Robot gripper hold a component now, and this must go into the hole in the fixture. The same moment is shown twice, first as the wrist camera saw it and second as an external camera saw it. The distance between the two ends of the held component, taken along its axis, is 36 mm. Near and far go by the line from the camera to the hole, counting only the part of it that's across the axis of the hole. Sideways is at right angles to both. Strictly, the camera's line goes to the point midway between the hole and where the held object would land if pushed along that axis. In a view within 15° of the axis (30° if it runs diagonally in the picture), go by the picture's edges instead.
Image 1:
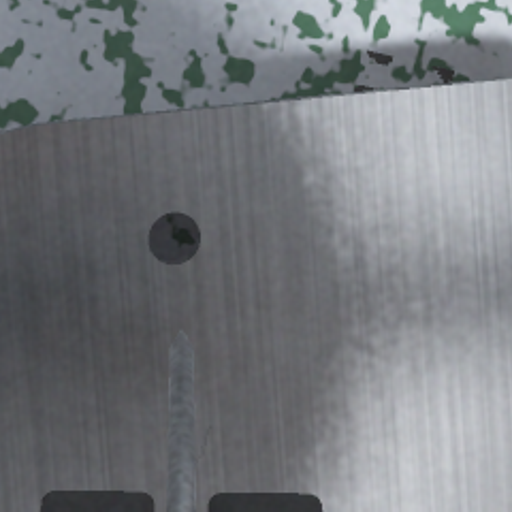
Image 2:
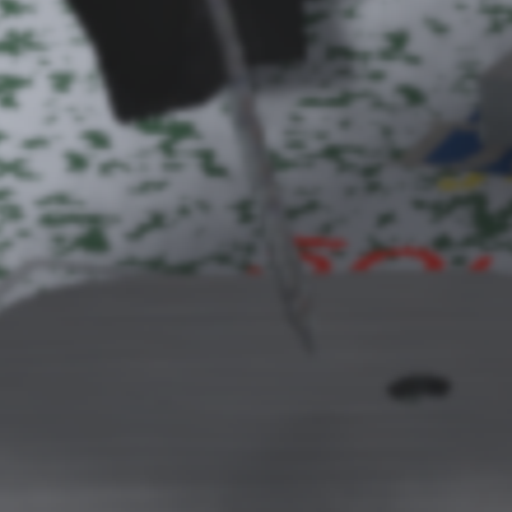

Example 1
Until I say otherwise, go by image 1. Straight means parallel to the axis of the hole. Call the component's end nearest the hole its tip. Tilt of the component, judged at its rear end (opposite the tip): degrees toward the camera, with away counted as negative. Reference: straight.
-7°
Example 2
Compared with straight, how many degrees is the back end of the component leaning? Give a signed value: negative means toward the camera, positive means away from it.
+7°
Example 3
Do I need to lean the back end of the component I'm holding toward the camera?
Yes.
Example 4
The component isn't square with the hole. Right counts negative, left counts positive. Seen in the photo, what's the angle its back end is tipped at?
15°
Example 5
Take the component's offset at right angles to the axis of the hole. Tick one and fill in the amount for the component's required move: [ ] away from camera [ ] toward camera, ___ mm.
Toward camera, 7 mm
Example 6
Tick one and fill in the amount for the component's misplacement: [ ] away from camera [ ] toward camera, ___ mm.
Away from camera, 7 mm
